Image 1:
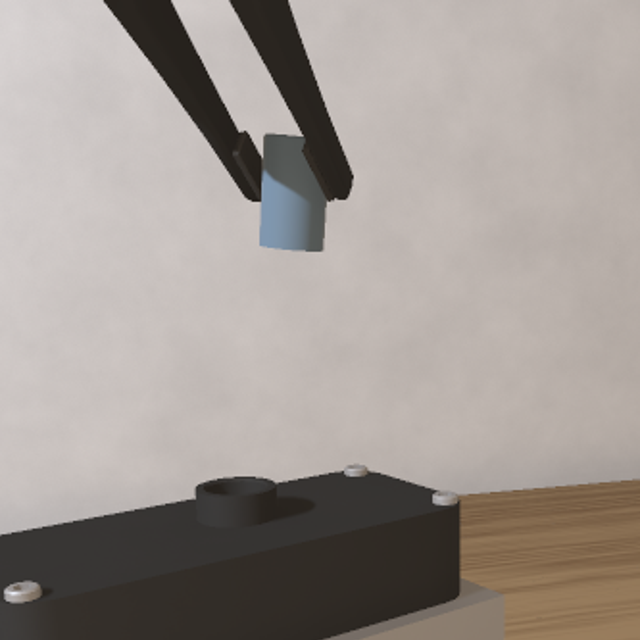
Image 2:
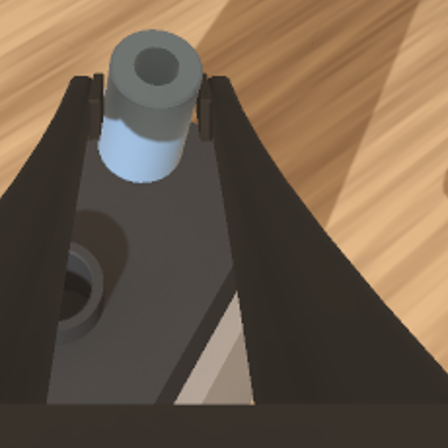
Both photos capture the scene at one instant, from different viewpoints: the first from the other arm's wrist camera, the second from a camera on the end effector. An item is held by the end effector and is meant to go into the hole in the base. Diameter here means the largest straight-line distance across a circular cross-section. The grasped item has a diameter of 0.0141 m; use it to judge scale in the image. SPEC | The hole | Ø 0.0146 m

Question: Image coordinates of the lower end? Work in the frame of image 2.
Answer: x=140, y=144
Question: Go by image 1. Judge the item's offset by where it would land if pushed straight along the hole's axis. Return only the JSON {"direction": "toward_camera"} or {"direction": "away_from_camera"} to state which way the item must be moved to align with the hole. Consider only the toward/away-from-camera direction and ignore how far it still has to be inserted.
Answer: {"direction": "away_from_camera"}
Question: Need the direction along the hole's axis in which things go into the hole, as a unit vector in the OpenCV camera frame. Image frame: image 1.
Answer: [0.02, 0.96, 0.28]
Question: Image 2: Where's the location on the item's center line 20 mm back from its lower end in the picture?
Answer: x=154, y=77
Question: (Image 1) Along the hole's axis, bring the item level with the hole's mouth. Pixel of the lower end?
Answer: x=302, y=491
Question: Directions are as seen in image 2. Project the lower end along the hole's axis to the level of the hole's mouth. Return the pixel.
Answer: x=142, y=280
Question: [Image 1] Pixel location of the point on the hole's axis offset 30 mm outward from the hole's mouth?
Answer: x=227, y=361
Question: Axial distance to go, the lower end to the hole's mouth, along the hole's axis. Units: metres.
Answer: 0.055 m
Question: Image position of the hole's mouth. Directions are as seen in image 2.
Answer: x=56, y=284
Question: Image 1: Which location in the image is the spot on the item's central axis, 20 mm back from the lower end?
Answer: x=296, y=151
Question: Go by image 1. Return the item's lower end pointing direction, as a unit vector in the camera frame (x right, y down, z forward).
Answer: [-0.09, 0.94, 0.32]
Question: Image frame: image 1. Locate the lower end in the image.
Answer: x=291, y=247
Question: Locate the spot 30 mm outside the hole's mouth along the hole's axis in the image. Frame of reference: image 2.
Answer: x=45, y=218
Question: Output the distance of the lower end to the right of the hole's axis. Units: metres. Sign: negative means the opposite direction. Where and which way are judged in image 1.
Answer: 0.016
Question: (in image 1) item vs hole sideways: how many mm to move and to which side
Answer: 16 mm, left
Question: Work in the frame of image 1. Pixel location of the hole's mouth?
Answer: x=235, y=486
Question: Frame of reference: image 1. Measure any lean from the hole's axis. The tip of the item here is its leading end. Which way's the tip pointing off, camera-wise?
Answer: Away from the camera.
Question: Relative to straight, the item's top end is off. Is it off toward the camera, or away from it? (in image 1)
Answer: toward
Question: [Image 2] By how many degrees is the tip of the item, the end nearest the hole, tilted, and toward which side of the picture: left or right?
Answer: 7° to the left
